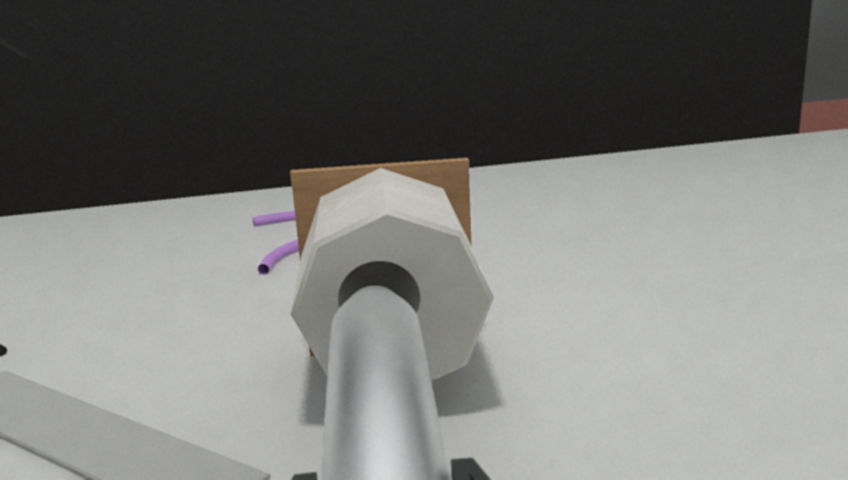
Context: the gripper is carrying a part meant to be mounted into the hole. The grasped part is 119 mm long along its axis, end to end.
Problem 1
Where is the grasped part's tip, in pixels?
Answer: (374, 311)
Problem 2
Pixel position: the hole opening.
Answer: (379, 299)
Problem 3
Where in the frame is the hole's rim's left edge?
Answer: (337, 303)
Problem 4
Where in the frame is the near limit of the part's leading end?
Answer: (372, 285)
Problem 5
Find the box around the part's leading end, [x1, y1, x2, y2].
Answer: [346, 285, 402, 337]
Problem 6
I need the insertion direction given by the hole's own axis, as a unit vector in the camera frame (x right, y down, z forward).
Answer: [-0.09, -0.31, 0.95]
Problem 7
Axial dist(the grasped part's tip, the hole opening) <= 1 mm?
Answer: no
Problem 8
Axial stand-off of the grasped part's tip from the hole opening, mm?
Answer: 8.1 mm
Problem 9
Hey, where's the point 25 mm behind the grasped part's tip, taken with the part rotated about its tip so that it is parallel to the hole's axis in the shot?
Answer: (376, 348)
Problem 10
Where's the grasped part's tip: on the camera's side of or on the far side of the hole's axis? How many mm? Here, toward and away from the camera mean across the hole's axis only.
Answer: 0.4 mm to the far side
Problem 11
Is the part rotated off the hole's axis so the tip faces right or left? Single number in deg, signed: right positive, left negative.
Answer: 0.0
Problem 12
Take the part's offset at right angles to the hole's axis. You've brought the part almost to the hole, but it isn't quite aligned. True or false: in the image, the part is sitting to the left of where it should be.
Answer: True
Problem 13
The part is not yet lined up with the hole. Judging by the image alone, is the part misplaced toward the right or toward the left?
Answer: Toward the left
